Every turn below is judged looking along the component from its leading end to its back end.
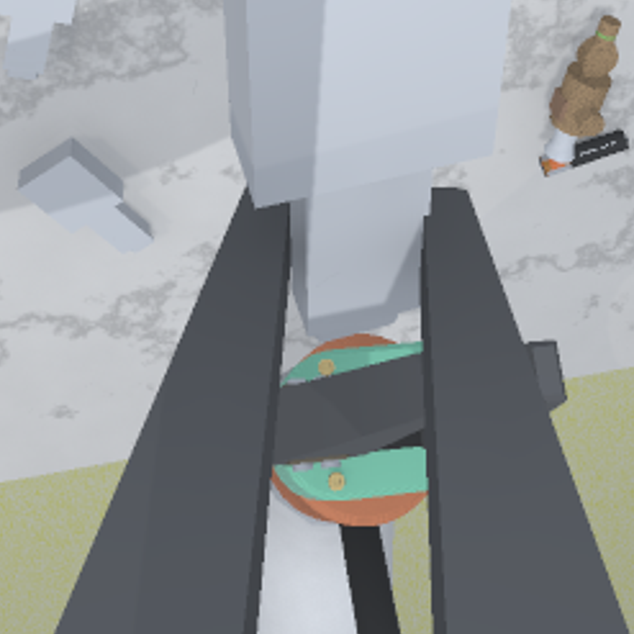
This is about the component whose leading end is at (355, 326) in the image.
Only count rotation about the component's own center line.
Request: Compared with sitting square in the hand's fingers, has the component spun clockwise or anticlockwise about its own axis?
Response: clockwise
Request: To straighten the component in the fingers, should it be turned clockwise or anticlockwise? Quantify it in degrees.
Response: anticlockwise, 20°
